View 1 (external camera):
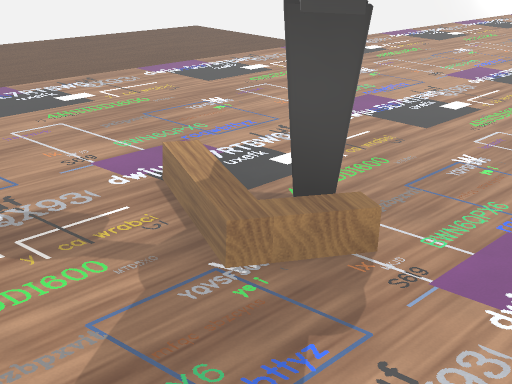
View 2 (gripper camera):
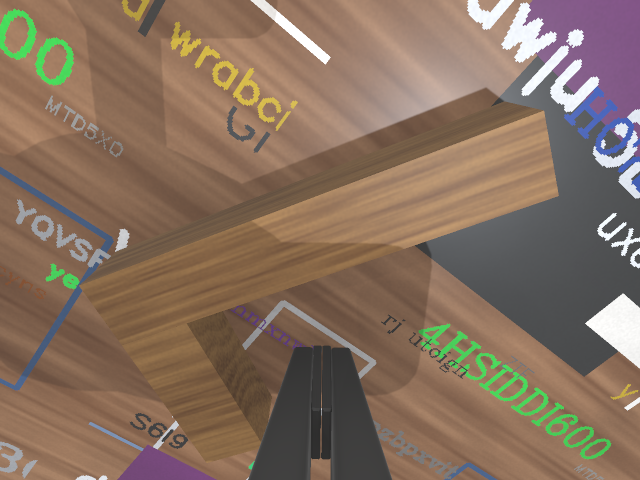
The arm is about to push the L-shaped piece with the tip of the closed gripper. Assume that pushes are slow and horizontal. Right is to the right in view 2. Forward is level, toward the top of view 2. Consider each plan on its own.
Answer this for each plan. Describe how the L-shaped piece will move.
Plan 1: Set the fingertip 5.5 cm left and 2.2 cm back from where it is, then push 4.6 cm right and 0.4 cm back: It slides, and turns counterclockwise by about 30° (seen from above).
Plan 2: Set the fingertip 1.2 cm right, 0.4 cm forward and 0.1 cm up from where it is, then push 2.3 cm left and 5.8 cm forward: It slides, and turns counterclockwise by about 30° (seen from above).
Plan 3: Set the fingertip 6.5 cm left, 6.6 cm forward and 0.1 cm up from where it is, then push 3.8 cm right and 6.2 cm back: It slides, and turns counterclockwise by about 40° (seen from above).
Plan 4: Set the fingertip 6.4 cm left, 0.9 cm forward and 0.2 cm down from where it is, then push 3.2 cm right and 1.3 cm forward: It slides along with almost no turn.
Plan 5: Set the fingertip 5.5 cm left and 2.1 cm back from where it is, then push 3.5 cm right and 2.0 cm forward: It slides, and turns counterclockwise by about 15° (seen from above).
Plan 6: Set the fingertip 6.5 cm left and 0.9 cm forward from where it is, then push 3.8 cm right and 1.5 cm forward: It slides along with almost no turn.
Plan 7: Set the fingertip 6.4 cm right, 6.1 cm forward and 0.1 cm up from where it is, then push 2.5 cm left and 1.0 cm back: It slides along with almost no turn.
